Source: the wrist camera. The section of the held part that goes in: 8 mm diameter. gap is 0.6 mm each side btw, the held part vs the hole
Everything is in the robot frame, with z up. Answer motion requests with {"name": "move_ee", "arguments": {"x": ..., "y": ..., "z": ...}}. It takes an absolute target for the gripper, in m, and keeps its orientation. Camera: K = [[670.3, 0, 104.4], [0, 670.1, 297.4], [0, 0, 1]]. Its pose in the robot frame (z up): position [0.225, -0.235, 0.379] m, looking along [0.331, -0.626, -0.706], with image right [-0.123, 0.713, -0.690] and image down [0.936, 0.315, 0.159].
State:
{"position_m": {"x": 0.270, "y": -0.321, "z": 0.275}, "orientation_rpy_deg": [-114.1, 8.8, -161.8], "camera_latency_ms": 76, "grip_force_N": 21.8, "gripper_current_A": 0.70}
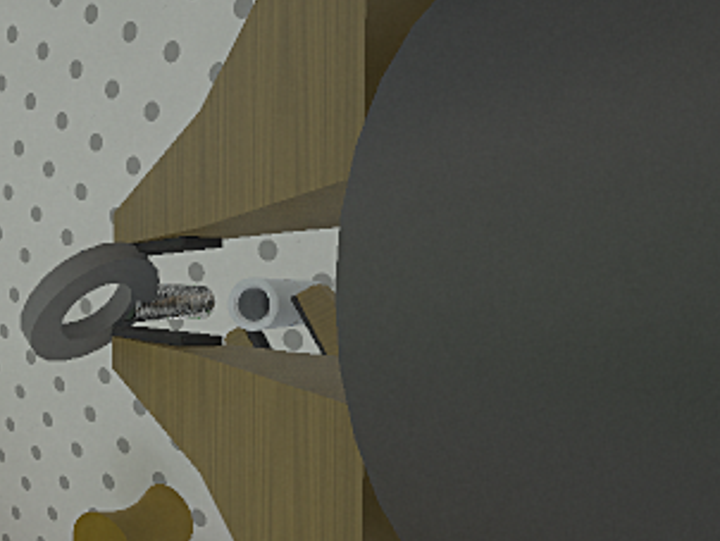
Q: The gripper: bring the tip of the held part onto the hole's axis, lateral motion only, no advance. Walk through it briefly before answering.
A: Now at {"x": 0.270, "y": -0.321, "z": 0.275}
Move by {"x": 0.000, "y": 0.001, "z": 0.000}
x: 0.270 + 0.000 = 0.270
y: -0.321 + 0.001 = -0.320
z: 0.275 + 0.000 = 0.275
Answer: {"name": "move_ee", "arguments": {"x": 0.270, "y": -0.320, "z": 0.275}}
